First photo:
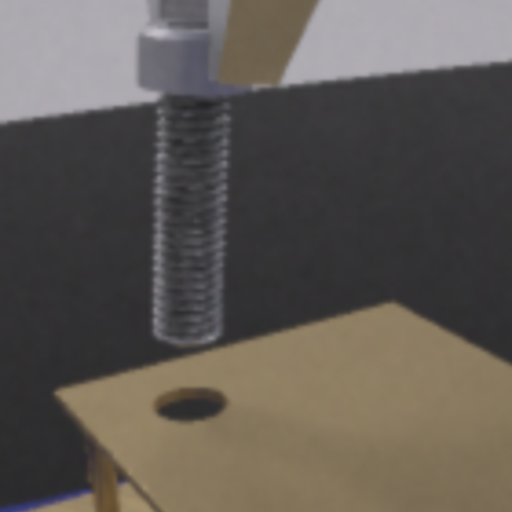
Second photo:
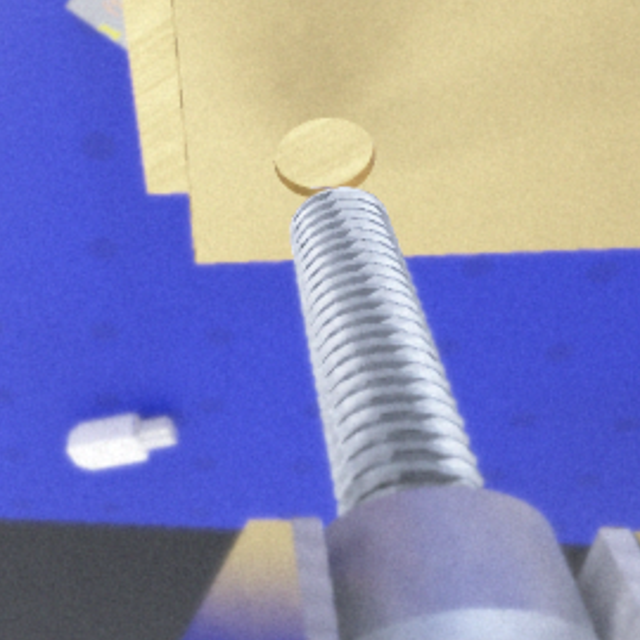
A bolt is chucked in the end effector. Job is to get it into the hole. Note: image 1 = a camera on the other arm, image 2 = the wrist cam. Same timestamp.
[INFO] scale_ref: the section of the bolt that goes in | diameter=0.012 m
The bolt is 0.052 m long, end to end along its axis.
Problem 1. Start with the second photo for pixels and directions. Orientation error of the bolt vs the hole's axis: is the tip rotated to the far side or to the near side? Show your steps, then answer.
Tip at (338, 225)
30 mm back along its center line: (391, 425)
If it were straight, that would be at (379, 443)
The difference has a component of 15.1 px to the near side
At about 6.42 px/mm, that's 15.1 / 6.42 = 2.4 mm
Its rear end leans asin(2.4 / 30) = 5° that way, so its tip points to the far side
Final answer: Far side
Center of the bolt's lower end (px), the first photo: (187, 332)
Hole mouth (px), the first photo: (190, 403)
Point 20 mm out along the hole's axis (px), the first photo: (182, 298)
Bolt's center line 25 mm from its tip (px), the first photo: (191, 191)
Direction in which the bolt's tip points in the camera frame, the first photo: [-0.06, 0.95, 0.32]
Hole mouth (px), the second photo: (324, 159)
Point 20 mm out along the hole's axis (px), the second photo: (344, 264)
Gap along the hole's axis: 13.6 mm
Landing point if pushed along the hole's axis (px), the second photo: (325, 157)
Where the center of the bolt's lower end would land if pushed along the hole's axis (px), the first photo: (192, 403)
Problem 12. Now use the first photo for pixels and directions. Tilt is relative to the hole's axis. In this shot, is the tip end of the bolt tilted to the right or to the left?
It's tilted to the left.
